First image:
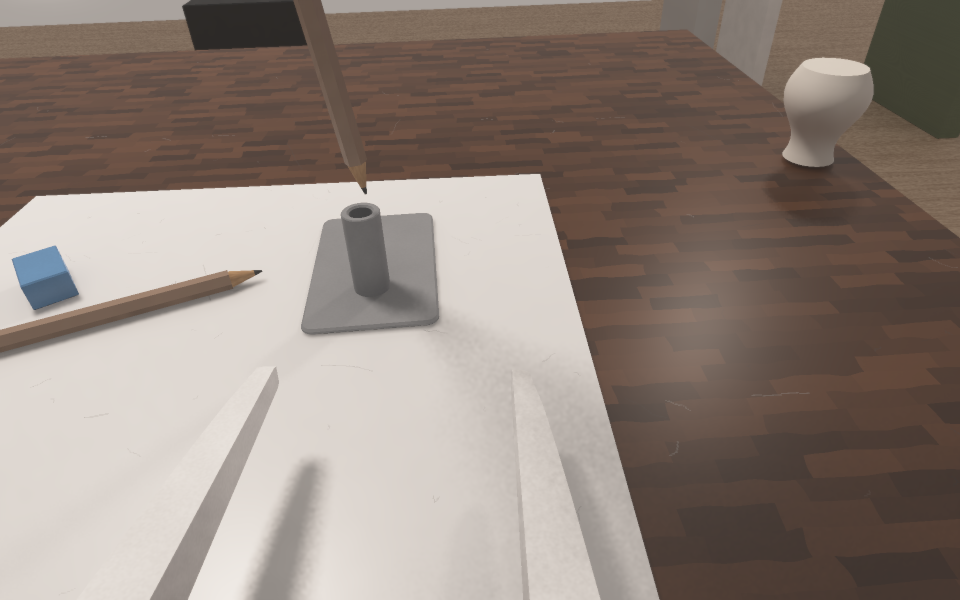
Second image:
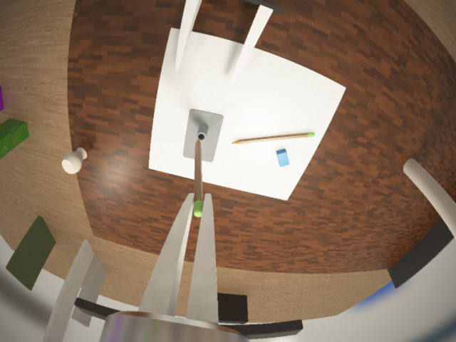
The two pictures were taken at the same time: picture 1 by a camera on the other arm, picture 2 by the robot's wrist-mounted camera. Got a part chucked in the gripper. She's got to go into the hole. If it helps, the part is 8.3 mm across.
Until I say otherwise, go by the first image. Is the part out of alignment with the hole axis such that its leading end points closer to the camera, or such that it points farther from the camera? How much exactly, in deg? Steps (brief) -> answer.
Leading end at (365, 194)
50 mm back along its center line: (325, 59)
If it were straight, that would be at (344, 56)
The difference has a component of 0.2 px closer to the camera
At about 0.84 px/mm, that's 0.2 / 0.84 = 0.2 mm
Its tail end leans asin(0.2 / 50) = 0° that way
Answer: 0 degrees
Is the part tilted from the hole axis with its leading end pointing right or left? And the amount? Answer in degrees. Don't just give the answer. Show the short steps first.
Leading end at (365, 194)
50 mm back along its center line: (325, 59)
If it were straight, that would be at (344, 56)
The difference has a component of 20.0 px left
At about 3.11 px/mm, that's 20.0 / 3.11 = 6.4 mm
Its tail end leans asin(6.4 / 50) = 7° that way, so its leading end points right
Answer: 7 degrees right
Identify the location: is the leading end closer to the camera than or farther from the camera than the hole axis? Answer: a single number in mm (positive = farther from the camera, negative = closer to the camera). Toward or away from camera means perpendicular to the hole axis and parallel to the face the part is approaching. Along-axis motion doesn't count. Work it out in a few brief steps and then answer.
The first image: leading end at (365, 194), hole at (360, 211)
The second image: leading end at (198, 139), hole at (201, 136)
Let g be the gap along the axis, d the offset away from the first image's camera, and s the offset to the right in the first image
s ≈ 3.1 mm
In the first image it looks 6.1 mm out along the axis: 0.89 g + 0.46 d = 6.1
In the second image it looks 3.8 mm out along the axis: 0.44 g + 0.88 d + 0.19 s = 3.8
Solving: g = 6.7 mm, d = 0.3 mm
Answer: 0.3
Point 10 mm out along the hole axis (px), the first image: (356, 187)
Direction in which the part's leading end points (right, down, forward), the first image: [0.15, 0.77, 0.62]
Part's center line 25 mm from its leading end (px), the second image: (198, 147)
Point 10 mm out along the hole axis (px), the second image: (200, 140)
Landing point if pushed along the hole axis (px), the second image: (198, 137)
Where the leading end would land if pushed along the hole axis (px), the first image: (368, 209)
